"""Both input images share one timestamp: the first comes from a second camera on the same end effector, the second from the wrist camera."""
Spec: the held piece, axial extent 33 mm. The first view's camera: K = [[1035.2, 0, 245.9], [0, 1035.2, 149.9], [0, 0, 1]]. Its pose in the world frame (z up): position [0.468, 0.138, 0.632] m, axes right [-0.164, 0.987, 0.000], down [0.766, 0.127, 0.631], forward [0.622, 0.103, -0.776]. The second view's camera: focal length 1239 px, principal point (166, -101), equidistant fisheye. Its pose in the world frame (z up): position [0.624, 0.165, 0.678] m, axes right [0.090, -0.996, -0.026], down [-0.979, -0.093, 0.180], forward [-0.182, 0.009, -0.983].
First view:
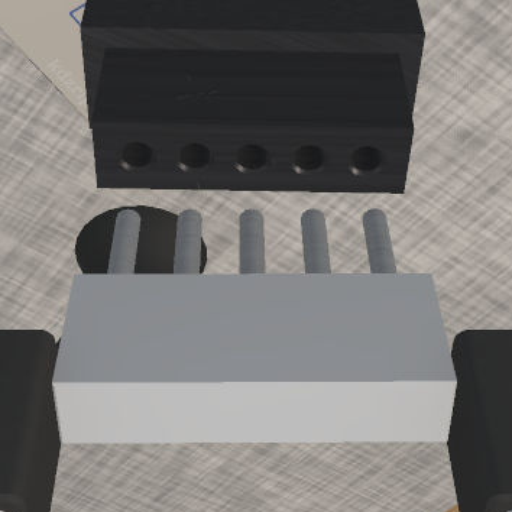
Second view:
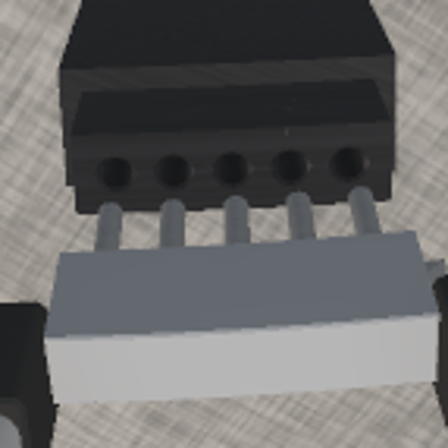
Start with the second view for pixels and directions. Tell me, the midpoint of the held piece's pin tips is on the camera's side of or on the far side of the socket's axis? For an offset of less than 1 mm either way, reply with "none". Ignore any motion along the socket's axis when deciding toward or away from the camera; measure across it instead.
none

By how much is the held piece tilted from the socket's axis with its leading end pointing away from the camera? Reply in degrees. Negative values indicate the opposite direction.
-6
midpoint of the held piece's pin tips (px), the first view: (251, 218)
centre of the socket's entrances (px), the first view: (251, 158)
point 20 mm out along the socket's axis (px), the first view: (252, 261)
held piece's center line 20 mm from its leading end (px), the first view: (253, 325)
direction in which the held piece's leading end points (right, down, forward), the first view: [-0.01, -0.55, 0.83]
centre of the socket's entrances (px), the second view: (232, 170)
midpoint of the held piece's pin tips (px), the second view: (235, 206)
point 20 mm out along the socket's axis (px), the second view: (236, 233)
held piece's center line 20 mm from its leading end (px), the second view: (240, 294)
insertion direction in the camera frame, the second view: [0.03, -0.18, 0.98]
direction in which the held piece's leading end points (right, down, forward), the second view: [0.02, -0.27, 0.96]
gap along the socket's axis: 12.1 mm
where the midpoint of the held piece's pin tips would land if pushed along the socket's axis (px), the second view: (233, 169)
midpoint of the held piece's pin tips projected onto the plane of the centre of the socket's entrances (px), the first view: (251, 159)

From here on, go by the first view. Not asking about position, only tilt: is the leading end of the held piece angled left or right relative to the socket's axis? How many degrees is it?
0 deg
